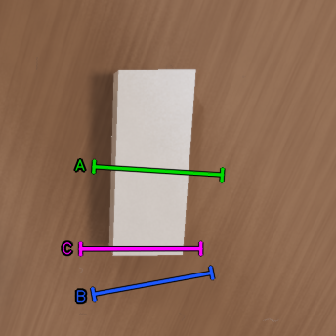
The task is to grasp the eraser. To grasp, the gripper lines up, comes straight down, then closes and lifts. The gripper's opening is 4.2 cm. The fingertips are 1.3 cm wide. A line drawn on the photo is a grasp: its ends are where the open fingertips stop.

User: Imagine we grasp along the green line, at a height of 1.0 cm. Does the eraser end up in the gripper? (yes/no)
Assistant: yes
